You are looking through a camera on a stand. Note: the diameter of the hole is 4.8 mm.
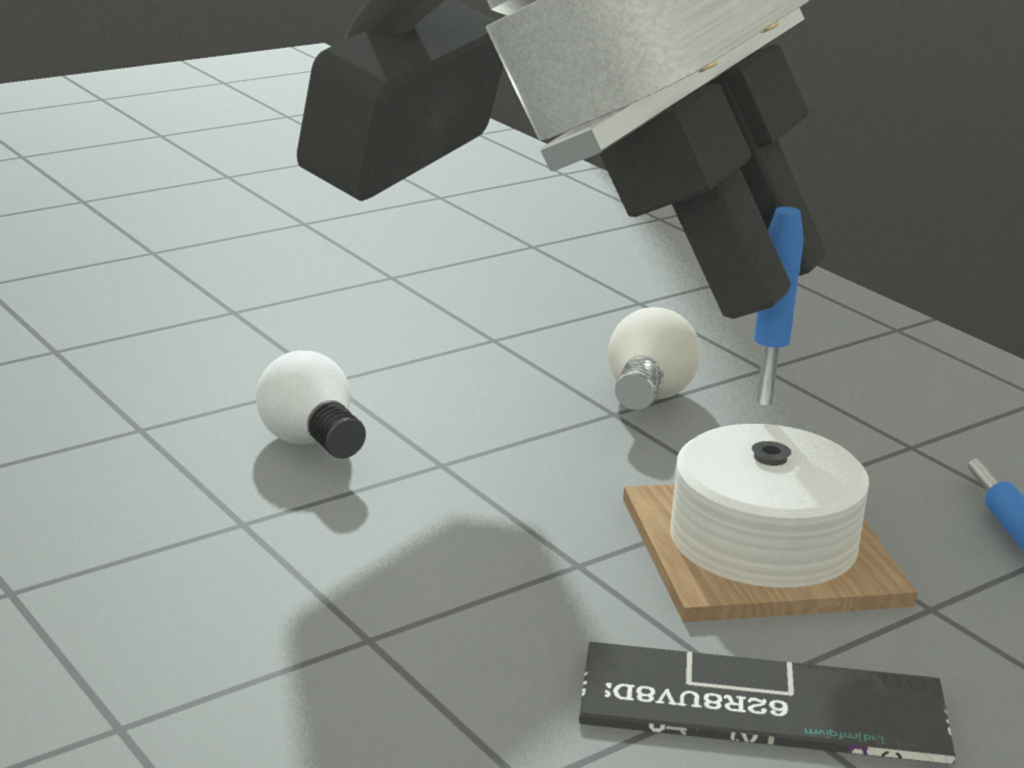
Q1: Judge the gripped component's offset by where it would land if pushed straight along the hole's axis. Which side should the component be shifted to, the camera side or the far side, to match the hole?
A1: The camera side, 22.6 mm.
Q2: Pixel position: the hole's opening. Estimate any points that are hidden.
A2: (771,450)
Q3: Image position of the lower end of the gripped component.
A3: (764,404)
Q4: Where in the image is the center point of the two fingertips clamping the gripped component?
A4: (778,289)
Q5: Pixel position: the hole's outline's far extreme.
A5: (771,445)
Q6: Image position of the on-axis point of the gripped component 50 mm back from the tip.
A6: (786,220)
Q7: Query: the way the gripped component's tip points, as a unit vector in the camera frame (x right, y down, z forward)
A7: [-0.05, 0.90, 0.43]
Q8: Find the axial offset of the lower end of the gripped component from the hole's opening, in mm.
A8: 1.4 mm
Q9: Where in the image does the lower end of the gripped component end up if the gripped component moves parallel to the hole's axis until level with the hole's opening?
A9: (763,409)
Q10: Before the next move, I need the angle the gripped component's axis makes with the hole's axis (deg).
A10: 0 degrees
